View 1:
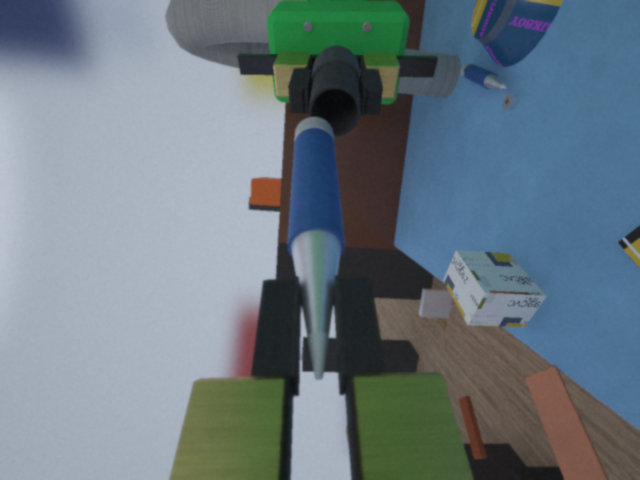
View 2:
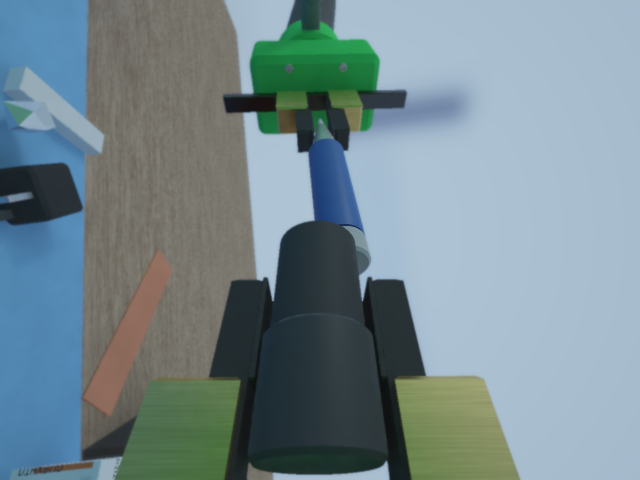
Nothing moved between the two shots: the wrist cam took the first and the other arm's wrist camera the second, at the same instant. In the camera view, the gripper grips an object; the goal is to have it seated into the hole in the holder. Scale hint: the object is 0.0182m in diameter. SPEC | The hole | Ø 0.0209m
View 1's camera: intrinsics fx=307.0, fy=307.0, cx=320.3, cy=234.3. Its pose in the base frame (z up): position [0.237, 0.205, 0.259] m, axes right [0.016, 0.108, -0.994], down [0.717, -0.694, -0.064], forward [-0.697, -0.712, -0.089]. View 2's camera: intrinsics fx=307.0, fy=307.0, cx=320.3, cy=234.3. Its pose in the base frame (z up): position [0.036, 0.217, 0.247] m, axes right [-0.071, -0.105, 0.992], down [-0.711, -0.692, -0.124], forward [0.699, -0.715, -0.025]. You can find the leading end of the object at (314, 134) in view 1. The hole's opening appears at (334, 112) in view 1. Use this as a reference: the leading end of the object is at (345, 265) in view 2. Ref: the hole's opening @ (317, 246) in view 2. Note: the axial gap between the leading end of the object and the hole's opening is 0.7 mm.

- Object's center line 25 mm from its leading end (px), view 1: (314, 163)
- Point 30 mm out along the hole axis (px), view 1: (333, 146)
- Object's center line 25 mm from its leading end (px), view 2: (336, 216)
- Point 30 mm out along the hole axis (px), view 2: (317, 188)
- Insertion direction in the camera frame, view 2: [0.01, 0.72, -0.70]
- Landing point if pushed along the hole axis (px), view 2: (345, 267)
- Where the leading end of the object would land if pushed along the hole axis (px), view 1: (314, 133)
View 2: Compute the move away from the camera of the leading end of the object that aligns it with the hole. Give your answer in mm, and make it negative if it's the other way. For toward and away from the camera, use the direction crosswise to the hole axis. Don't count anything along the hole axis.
-11
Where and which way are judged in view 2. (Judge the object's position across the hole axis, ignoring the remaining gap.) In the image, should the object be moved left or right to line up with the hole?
Left
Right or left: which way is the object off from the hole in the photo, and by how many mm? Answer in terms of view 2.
Right, 9 mm
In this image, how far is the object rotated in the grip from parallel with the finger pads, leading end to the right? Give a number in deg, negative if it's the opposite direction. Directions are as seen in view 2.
0
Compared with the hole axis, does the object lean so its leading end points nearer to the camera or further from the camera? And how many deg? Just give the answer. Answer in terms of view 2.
0°
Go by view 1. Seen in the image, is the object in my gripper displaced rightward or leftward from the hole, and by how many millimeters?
Leftward, 9 mm
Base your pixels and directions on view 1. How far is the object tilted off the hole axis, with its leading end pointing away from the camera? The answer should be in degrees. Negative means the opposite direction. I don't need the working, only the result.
0
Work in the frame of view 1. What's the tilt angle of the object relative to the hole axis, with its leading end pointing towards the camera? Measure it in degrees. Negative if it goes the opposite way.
0
